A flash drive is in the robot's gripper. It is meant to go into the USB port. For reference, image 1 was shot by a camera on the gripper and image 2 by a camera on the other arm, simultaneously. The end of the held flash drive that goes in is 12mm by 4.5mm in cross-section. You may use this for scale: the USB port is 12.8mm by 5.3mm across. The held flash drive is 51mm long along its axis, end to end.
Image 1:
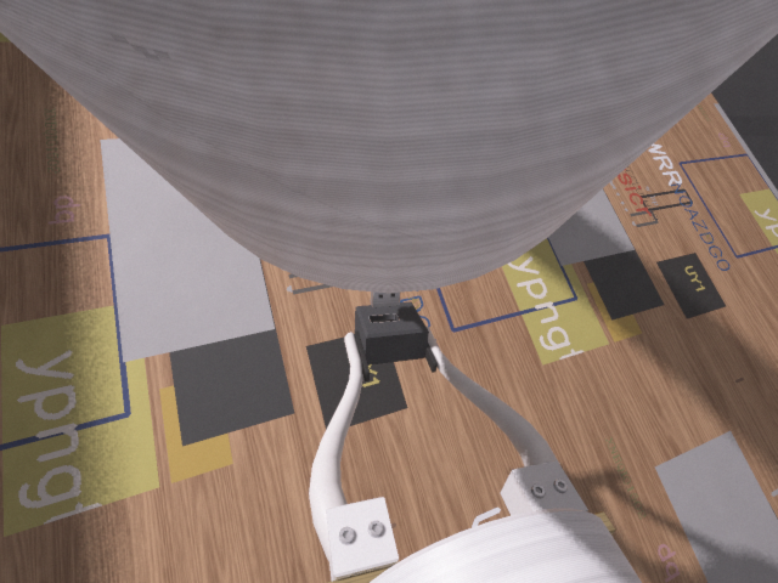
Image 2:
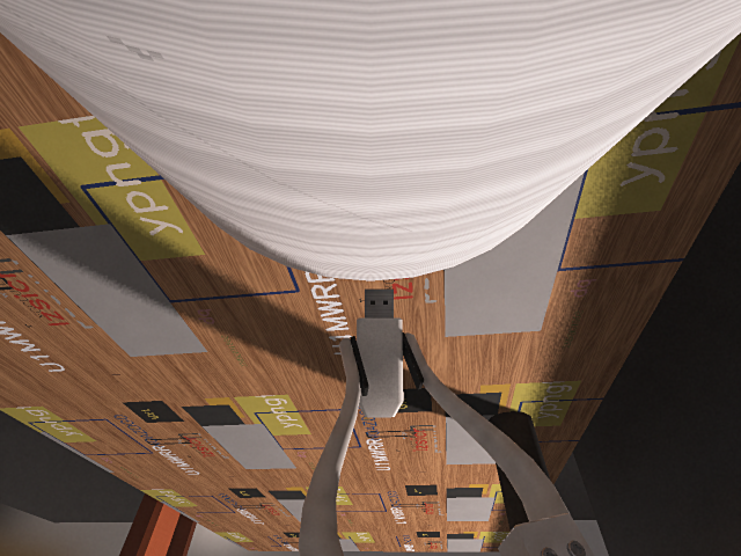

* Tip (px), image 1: (384,304)
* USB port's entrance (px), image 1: (383,318)
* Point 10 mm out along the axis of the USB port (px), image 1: (385,299)
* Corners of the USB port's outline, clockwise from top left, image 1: (368,316), (396,313), (399,320), (371,323)
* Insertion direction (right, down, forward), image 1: [-0.07, 0.86, 0.50]
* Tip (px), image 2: (378,289)
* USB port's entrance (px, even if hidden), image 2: (378,272)
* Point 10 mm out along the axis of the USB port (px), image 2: (378,295)
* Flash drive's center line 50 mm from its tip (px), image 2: (379,413)
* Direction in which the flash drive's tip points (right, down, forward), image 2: [0.00, -0.99, 0.12]
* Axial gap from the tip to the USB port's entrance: 7.3 mm
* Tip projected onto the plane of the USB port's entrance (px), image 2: (378,272)
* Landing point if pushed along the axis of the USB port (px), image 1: (383,318)
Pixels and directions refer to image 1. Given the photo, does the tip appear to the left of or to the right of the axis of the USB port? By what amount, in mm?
Left, 0.1 mm
